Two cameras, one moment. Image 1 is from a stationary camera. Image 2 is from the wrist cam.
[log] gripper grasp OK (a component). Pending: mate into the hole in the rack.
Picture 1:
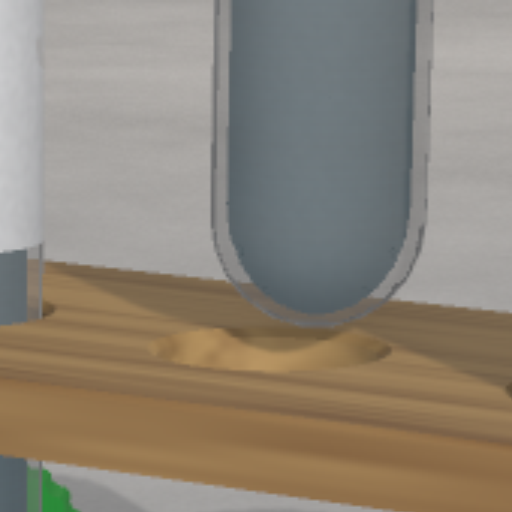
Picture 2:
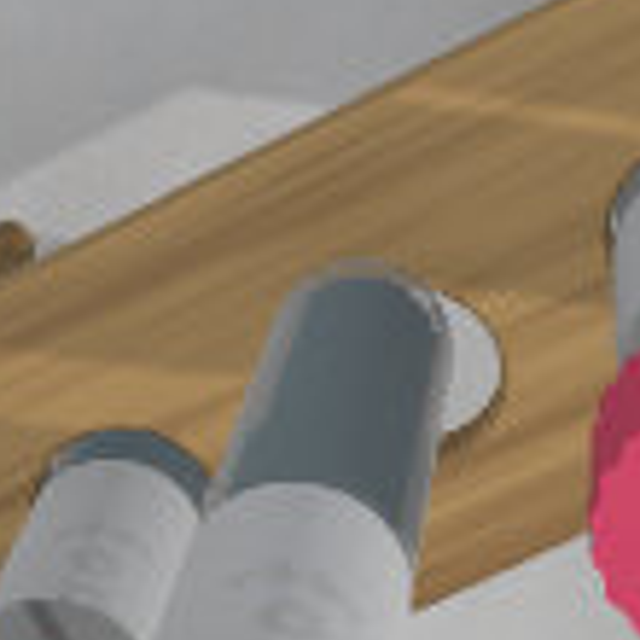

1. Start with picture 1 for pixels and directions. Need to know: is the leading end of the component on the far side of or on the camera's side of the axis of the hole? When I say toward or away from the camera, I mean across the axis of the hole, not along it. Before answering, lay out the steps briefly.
Picture 1: tip at x=315, y=323, hole at x=269, y=348
Picture 2: tip at x=370, y=319, hole at x=409, y=377
Let g be the gap along the axis, d the offset away from picture 1's camera, and s the offset to the right in picture 1
s ≈ 2.9 mm
In picture 1 it looks 1.6 mm out along the axis: 0.98 g + 0.18 d = 1.6
In picture 2 it looks -3.8 mm across the axis (right is positive): -0.94 d + 0.35 s = -3.8
Solving: g = 0.7 mm, d = 5.1 mm
Answer: Far side
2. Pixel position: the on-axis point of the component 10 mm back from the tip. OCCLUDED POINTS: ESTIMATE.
x=319, y=167
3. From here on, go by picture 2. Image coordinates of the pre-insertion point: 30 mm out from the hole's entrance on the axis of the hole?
x=377, y=550
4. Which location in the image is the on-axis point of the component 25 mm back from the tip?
x=334, y=449
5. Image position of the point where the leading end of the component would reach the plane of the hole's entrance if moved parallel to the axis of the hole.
x=370, y=316
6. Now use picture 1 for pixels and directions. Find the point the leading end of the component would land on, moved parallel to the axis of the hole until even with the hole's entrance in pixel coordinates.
x=315, y=334
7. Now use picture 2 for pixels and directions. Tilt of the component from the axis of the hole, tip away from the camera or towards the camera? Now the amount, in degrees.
1° away
